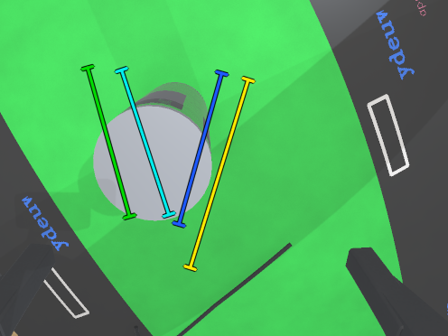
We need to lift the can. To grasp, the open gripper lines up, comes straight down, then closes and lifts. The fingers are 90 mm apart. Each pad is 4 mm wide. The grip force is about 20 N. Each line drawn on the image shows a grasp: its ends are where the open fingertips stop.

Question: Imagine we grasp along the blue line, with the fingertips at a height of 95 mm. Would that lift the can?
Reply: No
